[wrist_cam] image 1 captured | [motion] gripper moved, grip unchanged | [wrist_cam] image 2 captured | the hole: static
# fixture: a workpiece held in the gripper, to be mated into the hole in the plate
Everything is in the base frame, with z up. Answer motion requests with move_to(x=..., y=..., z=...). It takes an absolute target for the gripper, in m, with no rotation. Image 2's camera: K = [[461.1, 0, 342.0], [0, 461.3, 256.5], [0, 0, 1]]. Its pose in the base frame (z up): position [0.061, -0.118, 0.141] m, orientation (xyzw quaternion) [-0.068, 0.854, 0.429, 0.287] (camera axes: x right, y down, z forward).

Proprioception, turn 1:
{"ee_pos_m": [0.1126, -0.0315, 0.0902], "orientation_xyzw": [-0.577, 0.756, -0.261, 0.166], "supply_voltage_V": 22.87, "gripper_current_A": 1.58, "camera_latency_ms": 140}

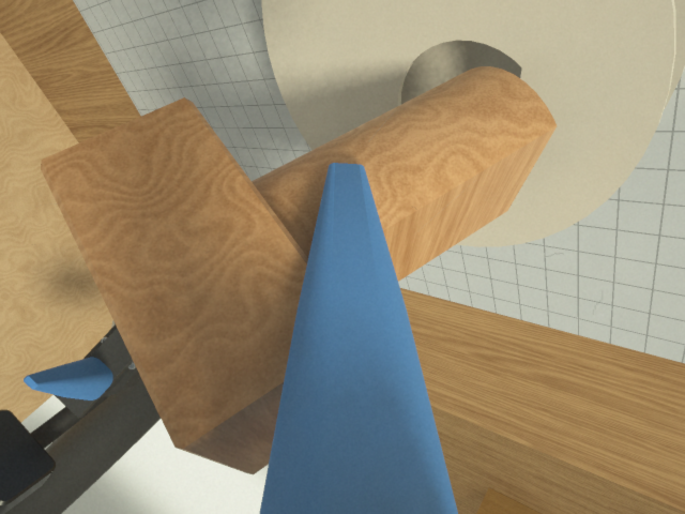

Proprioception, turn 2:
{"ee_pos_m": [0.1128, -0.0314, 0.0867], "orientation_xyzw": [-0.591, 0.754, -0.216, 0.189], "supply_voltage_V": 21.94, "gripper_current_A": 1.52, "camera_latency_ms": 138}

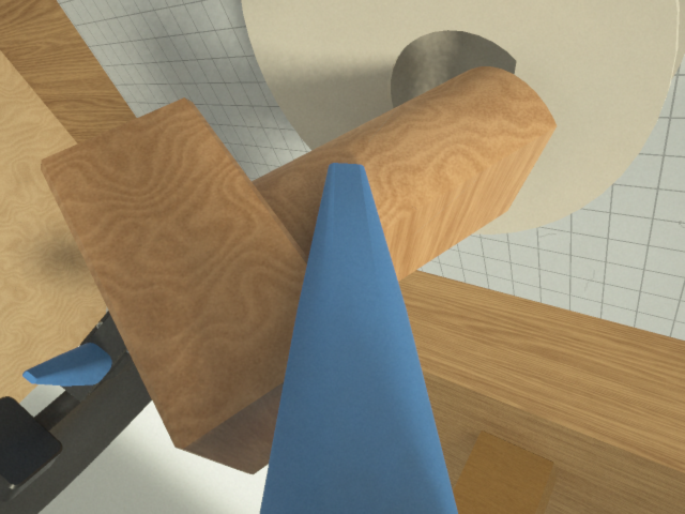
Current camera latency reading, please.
138 ms
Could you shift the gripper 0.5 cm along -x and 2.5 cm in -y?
move_to(x=0.1078, y=-0.0564, z=0.0867)
